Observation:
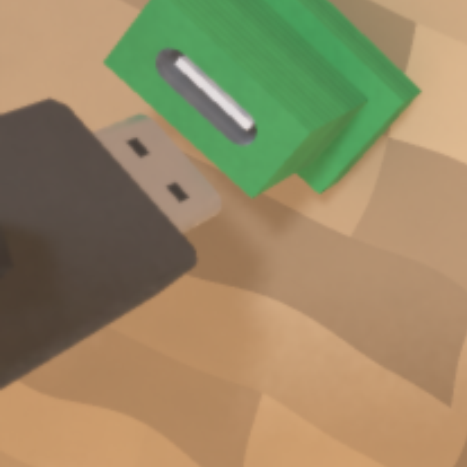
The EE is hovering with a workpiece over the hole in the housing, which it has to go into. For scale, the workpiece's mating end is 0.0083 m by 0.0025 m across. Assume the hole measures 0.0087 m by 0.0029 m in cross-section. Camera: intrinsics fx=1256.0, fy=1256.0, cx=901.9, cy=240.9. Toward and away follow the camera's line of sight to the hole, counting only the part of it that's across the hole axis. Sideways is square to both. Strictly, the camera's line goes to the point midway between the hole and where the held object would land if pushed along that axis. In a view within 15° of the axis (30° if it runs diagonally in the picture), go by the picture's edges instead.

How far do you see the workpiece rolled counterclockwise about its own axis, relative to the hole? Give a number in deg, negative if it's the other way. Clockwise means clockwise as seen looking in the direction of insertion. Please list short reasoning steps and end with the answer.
Across its tip, its midline runs from (133, 116) to (218, 212)
Matched to the hole, that would run from (128, 122) to (223, 207)
So it's rolled about 8° clockwise
=> -8
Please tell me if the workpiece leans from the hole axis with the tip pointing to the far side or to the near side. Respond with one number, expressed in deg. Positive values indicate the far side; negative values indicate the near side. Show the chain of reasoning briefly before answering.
Tip at (176, 165)
10 mm back along its center line: (75, 212)
If it were straight, that would be at (66, 221)
The difference has a component of 11.6 px to the near side
At about 12.75 px/mm, that's 11.6 / 12.75 = 0.9 mm
Its rear end leans asin(0.9 / 10) = 5° that way, so its tip points to the far side
=> 5
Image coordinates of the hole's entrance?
(206, 97)
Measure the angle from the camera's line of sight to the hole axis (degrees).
41
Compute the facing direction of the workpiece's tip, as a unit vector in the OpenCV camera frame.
[0.08, -0.35, 0.94]
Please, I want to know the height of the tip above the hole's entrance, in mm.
6.5
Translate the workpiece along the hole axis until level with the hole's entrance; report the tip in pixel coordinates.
(236, 134)
